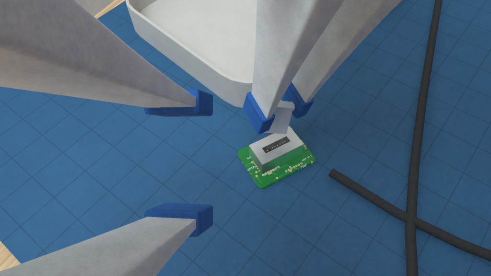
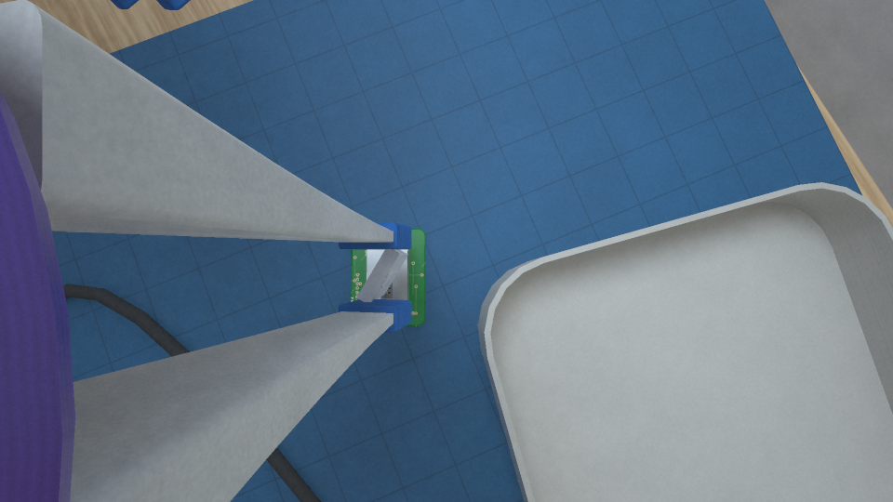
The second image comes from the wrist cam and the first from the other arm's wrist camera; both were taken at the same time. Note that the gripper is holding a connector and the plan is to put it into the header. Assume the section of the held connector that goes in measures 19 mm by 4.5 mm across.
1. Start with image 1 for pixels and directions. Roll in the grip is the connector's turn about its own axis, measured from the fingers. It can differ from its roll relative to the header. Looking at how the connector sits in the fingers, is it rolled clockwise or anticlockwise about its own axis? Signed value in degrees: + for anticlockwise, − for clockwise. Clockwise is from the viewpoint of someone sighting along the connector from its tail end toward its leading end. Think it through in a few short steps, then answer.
Across its leading end, its midline runs from (257, 129) to (286, 131)
Square in the fingers, that would run from (259, 135) to (283, 125)
So it's rolled about 31° clockwise
=> -31
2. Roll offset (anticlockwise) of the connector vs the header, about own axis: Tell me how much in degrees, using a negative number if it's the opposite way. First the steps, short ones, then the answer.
Across its leading end, its midline runs from (257, 129) to (286, 131)
Matched to the header, that would run from (259, 135) to (283, 125)
So it's rolled about 31° clockwise
=> -31
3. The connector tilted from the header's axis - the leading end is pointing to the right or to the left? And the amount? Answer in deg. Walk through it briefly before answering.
Leading end at (271, 130)
20 mm back along its center line: (275, 111)
If it were straight, that would be at (272, 110)
The difference has a component of 3.5 px to the right
At about 1.66 px/mm, that's 3.5 / 1.66 = 2.1 mm
Its tail end leans asin(2.1 / 20) = 6° that way, so its leading end points to the left
=> left, 6 deg
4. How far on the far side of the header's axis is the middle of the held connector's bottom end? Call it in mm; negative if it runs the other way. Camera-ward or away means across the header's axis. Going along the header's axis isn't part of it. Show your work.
Leading end at (271, 130), header at (276, 144)
Gap along the axis ≈ 12.8 mm
Pushed straight in, it lands at (271, 141)
Its miss has a component of 2.5 px further from the camera
Scale that way ≈ 1.22 px/mm
Offset = 2.5 / 1.22 = 2.0 mm
=> 2.0
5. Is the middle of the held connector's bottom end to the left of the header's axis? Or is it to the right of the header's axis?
left
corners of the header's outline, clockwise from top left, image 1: (261, 148), (286, 136), (290, 141), (265, 153)
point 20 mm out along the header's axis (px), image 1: (277, 126)
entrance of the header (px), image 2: (387, 276)
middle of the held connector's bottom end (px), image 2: (391, 271)
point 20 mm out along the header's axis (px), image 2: (380, 275)
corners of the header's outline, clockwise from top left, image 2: (381, 254), (392, 254), (392, 299), (381, 299)
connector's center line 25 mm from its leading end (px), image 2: (379, 275)
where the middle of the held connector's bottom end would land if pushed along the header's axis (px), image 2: (395, 272)
